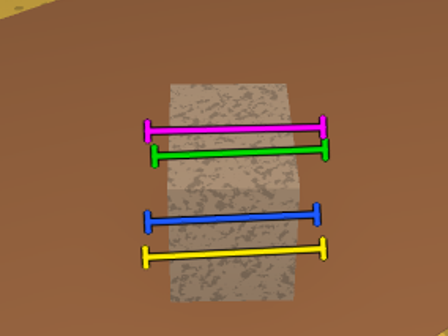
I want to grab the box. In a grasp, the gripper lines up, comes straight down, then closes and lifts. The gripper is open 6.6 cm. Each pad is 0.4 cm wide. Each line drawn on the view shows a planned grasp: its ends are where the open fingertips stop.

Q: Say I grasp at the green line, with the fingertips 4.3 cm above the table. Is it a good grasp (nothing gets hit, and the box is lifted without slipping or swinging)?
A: Yes.
